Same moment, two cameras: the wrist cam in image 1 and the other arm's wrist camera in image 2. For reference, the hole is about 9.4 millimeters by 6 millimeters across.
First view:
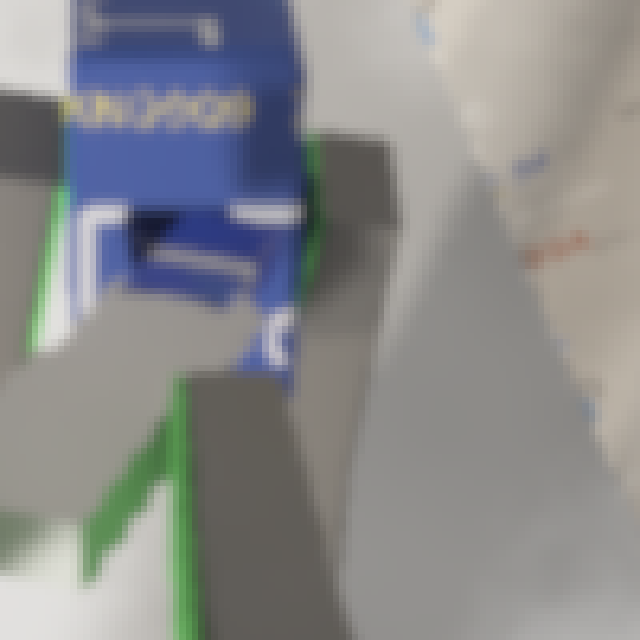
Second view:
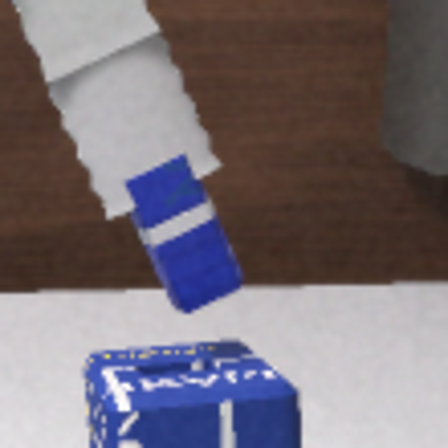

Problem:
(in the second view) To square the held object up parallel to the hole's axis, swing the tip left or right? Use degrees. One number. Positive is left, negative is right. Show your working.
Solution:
Tip at x=211, y=297
30 mm back along its center line: x=92, y=33
If it were straight, that would be at x=193, y=7
The difference has a component of 101.9 px left
At about 9.78 px/mm, that's 101.9 / 9.78 = 10.4 mm
Its tail end leans asin(10.4 / 30) = 20° that way, so its tip points right
Answer: 20

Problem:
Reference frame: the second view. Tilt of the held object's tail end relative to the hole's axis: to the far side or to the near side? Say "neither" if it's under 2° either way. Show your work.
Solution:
If it were straight, the held object would be seen about 83° from end-on
It's seen about 77° from end-on
Its tail end leans 83 - 77 = 6° to the near side, so its tip points to the far side
Answer: Near side

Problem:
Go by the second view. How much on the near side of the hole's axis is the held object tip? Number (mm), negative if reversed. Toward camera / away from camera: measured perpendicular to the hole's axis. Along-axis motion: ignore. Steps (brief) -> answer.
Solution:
The second view: tip at x=211, y=297, hole at x=179, y=367
The first view: tip at x=235, y=242, hole at x=178, y=240
Let g be the gap along the axis, d the offset away from the second view's camera, and s the offset to the right in the second view
s ≈ 4.0 mm
In the second view it looks 7.3 mm out along the axis: 0.99 g + 0.17 d = 7.3
In the first view it looks 0.5 mm out along the axis: 0.37 g - 0.91 d + 0.19 s = 0.5
Solving: g = 6.8 mm, d = 3.1 mm
Answer: -3.1
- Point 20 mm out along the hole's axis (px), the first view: x=185, y=337
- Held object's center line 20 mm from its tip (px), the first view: x=149, y=350
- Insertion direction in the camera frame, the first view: [0.00, -0.43, 0.90]
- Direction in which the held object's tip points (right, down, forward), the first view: [0.36, -0.46, 0.81]
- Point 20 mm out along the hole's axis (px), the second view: x=165, y=177
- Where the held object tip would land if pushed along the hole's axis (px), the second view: x=215, y=360
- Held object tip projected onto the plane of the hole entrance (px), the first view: x=232, y=212
